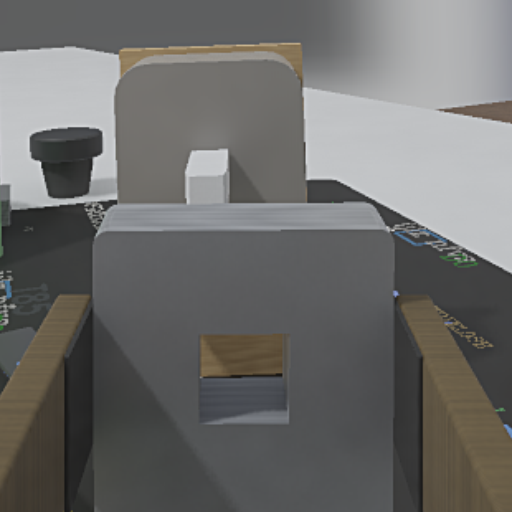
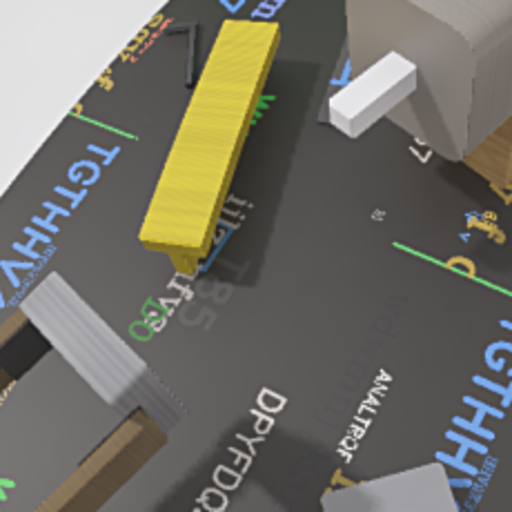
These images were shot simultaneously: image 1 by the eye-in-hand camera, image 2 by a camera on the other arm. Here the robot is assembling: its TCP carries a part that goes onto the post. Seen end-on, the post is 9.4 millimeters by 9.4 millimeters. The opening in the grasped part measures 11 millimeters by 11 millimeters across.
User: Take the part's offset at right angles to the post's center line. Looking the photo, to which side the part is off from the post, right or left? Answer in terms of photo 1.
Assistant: Right
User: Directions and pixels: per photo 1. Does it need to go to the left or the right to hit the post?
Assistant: left
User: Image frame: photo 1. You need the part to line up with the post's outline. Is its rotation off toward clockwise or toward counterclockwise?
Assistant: It's off toward clockwise.
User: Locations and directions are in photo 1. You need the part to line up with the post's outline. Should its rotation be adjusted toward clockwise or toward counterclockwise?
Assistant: It should be adjusted toward counterclockwise.
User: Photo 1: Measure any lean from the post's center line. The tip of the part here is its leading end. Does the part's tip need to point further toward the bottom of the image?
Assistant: Yes
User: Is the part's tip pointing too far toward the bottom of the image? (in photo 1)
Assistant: No
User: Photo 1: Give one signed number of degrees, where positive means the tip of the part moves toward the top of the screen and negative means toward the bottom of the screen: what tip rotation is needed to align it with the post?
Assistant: -2
